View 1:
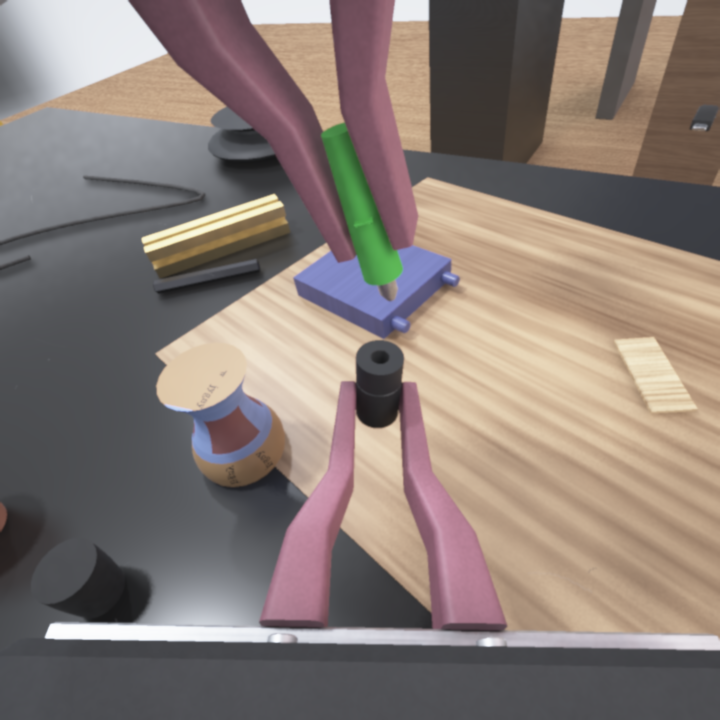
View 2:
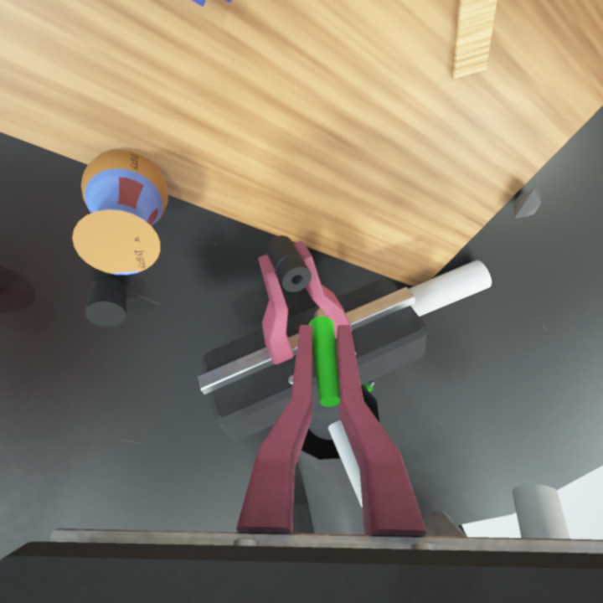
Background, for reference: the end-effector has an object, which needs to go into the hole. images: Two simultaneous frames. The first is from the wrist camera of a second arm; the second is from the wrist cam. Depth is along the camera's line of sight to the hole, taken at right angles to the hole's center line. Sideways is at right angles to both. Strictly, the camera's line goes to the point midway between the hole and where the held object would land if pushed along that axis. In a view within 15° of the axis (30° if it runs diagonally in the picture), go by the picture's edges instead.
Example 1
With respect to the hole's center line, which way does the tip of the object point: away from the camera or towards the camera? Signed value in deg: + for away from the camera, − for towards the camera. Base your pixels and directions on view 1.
-2
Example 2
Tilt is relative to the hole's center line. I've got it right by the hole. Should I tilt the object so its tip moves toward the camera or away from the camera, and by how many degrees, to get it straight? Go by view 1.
Tip away from the camera, 2°
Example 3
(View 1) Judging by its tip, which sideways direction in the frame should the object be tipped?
Left
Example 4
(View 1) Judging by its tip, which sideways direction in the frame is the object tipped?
Right
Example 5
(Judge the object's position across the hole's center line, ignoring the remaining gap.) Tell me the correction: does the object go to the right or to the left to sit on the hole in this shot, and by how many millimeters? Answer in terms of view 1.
To the left, 1.8 millimeters
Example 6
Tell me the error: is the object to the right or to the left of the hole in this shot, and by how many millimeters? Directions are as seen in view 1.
To the right, 1.8 millimeters
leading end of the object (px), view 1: (391, 298)
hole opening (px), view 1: (380, 356)
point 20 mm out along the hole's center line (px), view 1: (383, 297)
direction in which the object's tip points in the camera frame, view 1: [0.29, 0.69, 0.66]
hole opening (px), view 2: (297, 279)
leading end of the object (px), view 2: (319, 310)
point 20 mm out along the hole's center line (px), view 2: (315, 312)
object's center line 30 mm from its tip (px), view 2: (327, 378)
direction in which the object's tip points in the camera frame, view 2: [-0.05, -0.71, 0.70]
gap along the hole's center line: 19.7 mm
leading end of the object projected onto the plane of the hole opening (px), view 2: (301, 278)
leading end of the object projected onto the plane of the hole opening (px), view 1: (387, 357)
